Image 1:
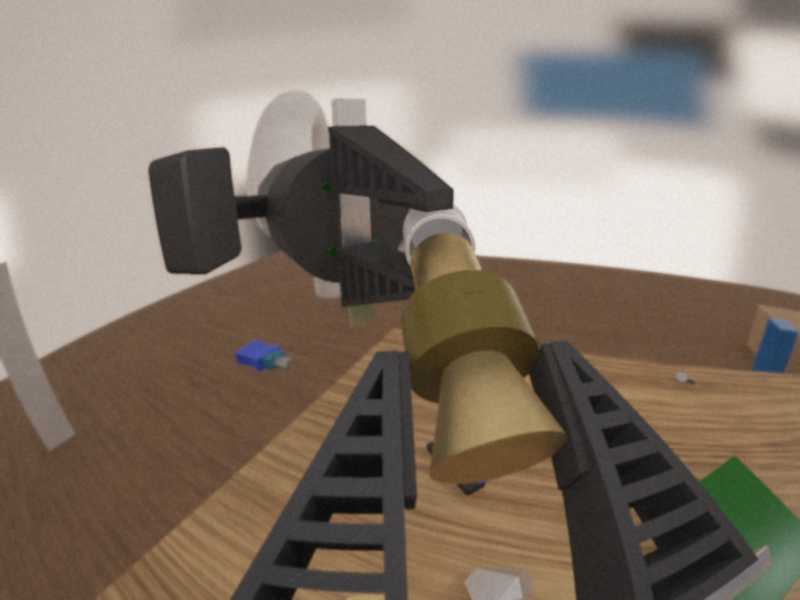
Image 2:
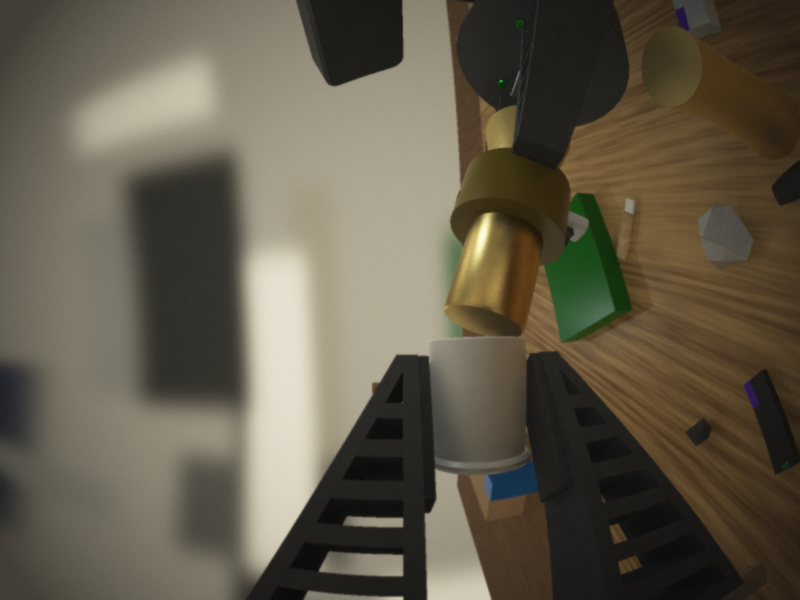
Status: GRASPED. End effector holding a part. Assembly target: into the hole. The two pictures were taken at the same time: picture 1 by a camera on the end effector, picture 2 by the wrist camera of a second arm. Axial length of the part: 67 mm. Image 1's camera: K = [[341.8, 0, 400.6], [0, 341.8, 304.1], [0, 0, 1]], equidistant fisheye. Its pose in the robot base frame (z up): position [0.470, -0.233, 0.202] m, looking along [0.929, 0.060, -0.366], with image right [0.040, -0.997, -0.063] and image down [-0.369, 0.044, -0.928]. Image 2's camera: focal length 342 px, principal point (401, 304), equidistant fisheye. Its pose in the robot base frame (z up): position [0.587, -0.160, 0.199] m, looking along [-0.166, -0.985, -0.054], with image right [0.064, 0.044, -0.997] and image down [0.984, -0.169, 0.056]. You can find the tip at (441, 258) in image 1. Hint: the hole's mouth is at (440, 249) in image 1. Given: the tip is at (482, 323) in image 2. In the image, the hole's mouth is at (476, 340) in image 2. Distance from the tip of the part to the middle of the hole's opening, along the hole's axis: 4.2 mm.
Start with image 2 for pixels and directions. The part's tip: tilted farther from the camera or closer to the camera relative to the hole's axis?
Closer
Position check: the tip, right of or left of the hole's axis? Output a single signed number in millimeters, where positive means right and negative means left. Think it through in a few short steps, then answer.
Tip at (482, 323), hole at (476, 340)
Gap along the axis ≈ 4.2 mm
Pushed straight in, it lands at (483, 340)
Its miss has a component of 7.3 px right
Scale that way ≈ 4.08 px/mm
Offset = 7.3 / 4.08 = 1.8 mm
So: 1.8
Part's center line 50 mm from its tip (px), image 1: (481, 391)
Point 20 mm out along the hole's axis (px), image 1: (446, 269)
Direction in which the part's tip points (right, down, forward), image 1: [-0.10, -0.71, 0.70]
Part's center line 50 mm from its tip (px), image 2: (520, 174)
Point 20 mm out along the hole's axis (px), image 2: (473, 260)
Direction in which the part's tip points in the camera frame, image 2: [-0.34, 0.90, -0.29]
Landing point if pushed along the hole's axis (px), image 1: (440, 254)
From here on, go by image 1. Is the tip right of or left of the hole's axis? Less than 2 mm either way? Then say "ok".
ok
